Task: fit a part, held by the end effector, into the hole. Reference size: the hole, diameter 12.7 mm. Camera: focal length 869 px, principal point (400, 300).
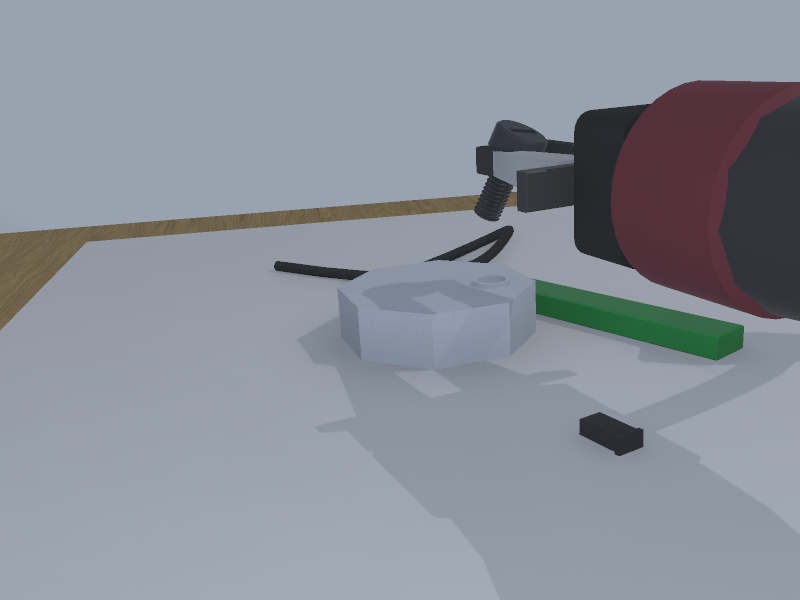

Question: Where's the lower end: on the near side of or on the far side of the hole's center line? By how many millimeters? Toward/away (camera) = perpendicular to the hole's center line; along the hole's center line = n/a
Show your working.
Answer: Lower end at (486, 215), hole at (491, 279)
Gap along the axis ≈ 28.0 mm
Pushed straight in, it lands at (487, 277)
Its miss has a component of 1.6 px to the far side
Scale that way ≈ 0.61 px/mm
Offset = 1.6 / 0.61 = 2.6 mm
=> 2.6 mm to the far side

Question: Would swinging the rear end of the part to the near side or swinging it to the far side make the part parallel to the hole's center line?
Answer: far side

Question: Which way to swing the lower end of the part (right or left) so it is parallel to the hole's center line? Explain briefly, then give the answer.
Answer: Lower end at (486, 215)
30 mm back along its center line: (513, 152)
If it were straight, that would be at (484, 145)
The difference has a component of 29.2 px right
At about 2.41 px/mm, that's 29.2 / 2.41 = 12.1 mm
Its rear end leans asin(12.1 / 30) = 24° that way, so its lower end points left
=> right
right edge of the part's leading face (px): (498, 219)
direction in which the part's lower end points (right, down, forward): [-0.33, 0.82, 0.47]
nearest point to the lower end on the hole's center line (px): (489, 216)
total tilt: 26°
